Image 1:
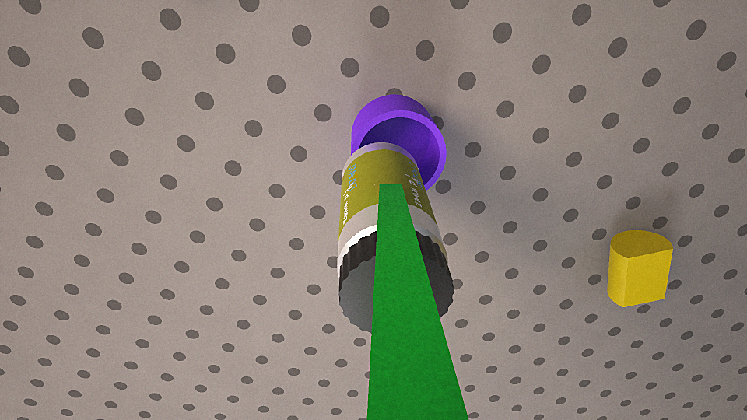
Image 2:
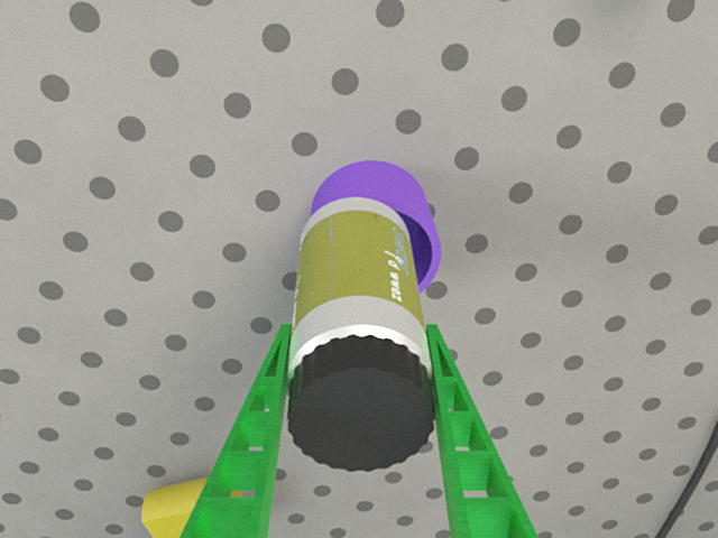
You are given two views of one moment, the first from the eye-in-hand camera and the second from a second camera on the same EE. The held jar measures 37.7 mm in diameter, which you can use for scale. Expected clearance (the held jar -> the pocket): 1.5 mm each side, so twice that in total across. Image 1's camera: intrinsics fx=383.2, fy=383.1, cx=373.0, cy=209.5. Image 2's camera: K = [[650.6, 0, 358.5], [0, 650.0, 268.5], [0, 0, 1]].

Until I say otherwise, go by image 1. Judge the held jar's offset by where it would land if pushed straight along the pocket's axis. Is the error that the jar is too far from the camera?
Yes
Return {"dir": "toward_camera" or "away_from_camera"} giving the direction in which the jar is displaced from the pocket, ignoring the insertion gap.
{"dir": "away_from_camera"}
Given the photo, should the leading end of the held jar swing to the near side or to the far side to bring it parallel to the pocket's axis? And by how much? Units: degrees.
far side, 2 deg
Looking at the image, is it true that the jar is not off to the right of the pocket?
Yes
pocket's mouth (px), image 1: (398, 158)
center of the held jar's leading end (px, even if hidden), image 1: (380, 176)
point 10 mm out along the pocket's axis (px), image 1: (400, 165)
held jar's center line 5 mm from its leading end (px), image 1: (381, 181)
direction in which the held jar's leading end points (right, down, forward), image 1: [-0.05, -0.52, 0.85]
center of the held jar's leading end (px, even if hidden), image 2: (355, 243)
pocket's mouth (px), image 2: (376, 258)
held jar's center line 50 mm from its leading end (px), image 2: (358, 335)
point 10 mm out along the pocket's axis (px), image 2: (379, 273)
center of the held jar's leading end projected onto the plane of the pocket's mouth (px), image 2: (354, 237)
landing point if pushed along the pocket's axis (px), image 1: (379, 173)
